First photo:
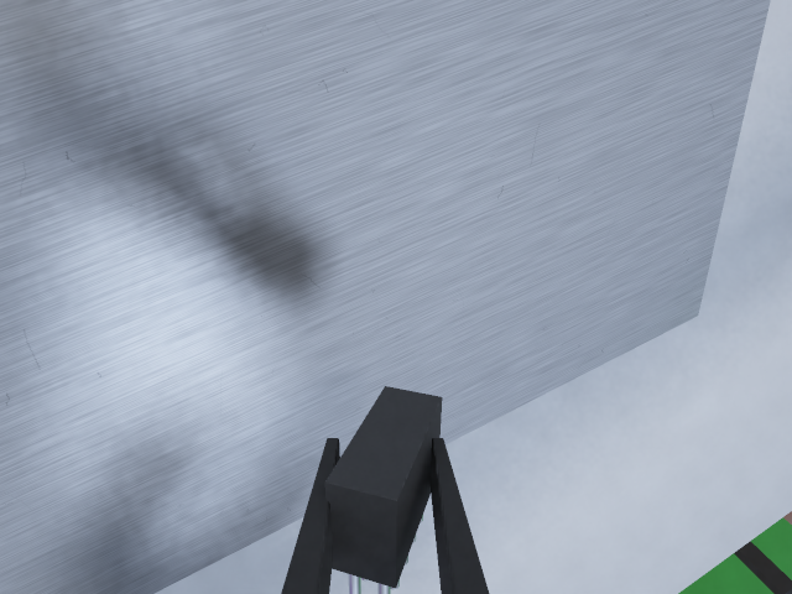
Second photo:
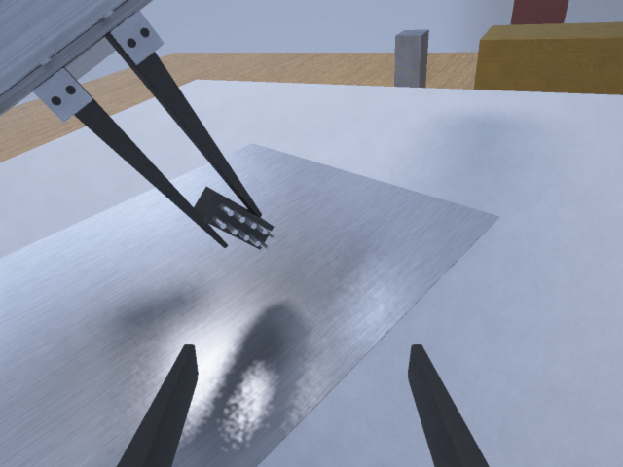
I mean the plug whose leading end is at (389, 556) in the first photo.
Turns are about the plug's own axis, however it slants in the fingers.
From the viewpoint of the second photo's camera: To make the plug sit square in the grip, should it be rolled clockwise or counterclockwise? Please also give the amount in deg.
clockwise, 19°
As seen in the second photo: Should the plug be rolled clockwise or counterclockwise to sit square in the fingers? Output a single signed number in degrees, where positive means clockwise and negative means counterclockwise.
19
